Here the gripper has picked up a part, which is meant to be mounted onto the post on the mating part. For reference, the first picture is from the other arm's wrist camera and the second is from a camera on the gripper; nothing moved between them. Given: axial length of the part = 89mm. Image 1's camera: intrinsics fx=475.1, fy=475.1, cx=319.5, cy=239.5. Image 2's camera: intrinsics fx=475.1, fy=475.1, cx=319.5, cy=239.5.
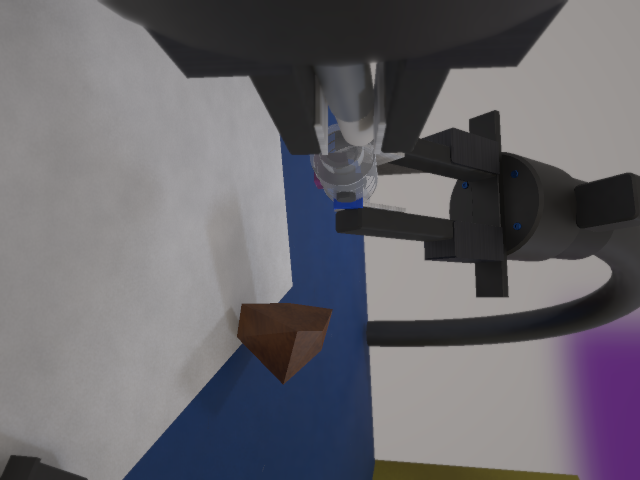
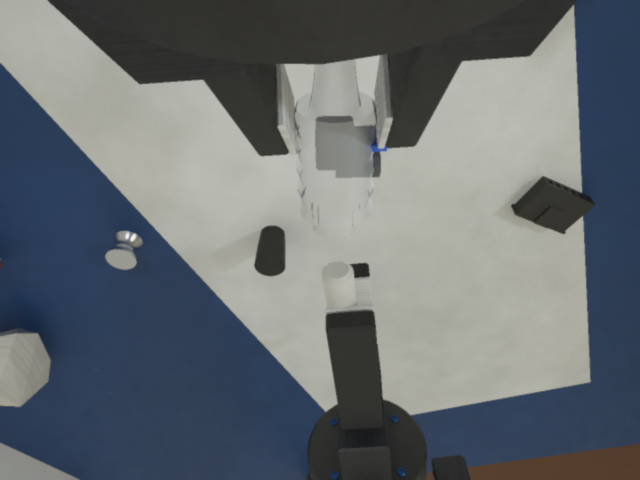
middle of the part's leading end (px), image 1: (339, 146)
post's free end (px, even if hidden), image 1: (359, 130)
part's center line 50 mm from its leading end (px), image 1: (350, 180)
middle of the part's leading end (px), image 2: (335, 223)
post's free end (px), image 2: (336, 269)
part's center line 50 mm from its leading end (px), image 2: (335, 109)
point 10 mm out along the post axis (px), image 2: (334, 252)
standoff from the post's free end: 1.7 cm
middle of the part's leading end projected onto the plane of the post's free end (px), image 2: (339, 253)
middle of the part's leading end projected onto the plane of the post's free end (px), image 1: (334, 134)
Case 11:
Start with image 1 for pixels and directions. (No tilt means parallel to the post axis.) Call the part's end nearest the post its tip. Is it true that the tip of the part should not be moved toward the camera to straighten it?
No
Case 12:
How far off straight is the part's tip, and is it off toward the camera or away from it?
5°, away from the camera
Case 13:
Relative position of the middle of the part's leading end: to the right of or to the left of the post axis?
left
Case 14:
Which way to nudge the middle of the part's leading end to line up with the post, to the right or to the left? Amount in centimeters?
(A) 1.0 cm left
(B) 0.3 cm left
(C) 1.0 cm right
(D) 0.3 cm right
C
